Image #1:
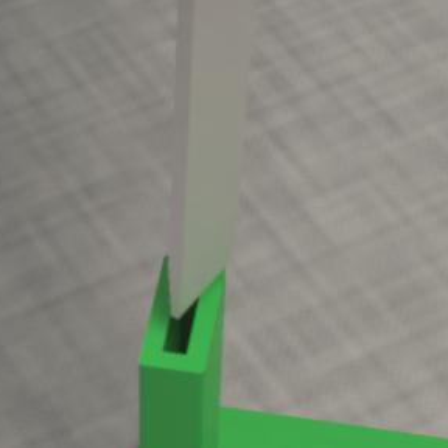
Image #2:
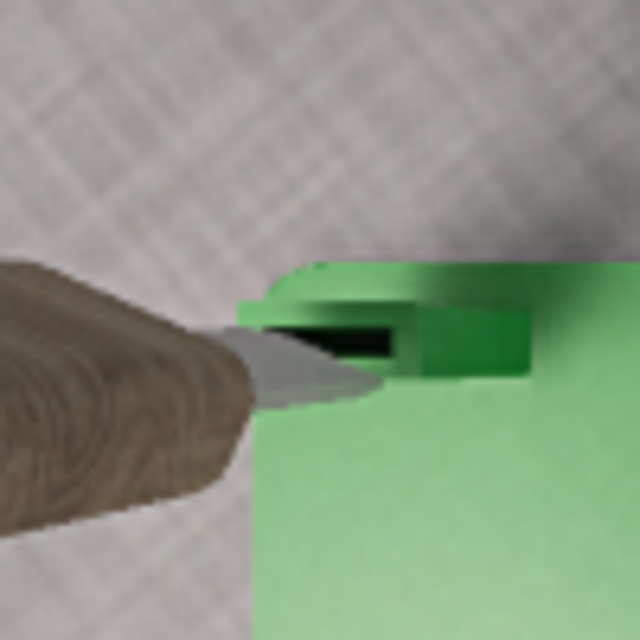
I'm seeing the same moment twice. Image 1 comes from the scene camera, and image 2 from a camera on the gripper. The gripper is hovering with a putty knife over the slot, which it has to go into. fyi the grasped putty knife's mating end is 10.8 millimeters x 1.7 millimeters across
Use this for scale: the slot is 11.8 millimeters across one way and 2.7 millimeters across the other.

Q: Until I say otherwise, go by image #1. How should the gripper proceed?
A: Twist the putty knife 24 degrees anticlockwise, as seen from its rear end. Move the putty knife 1.8 mm to the left and 0.8 mm toward the viewer. Then push it straight in.
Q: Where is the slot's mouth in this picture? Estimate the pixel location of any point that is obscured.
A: (183, 312)
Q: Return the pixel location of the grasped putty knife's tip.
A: (201, 287)
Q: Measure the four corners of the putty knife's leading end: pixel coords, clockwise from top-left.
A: (223, 257), (230, 261), (178, 318), (171, 315)
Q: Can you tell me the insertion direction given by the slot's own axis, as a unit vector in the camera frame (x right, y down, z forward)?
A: [-0.02, 0.65, 0.76]
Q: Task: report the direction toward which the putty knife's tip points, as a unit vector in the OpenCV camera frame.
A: [-0.03, 0.65, 0.76]
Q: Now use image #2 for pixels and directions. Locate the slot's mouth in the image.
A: (328, 341)
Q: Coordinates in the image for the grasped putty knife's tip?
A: (330, 360)
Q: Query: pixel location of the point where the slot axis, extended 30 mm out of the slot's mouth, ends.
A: (224, 340)
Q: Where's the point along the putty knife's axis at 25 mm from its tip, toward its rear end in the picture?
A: (248, 367)
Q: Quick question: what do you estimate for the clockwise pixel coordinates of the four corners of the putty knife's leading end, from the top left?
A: (278, 332), (385, 380), (381, 389), (274, 341)
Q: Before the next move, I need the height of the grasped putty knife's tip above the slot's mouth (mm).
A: 3.2
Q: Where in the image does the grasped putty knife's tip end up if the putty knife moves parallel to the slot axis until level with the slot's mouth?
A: (339, 360)
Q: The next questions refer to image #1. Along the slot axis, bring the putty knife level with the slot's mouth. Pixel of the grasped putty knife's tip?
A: (200, 307)
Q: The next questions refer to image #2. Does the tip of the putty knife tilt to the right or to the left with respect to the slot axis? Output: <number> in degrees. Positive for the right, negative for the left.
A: 0
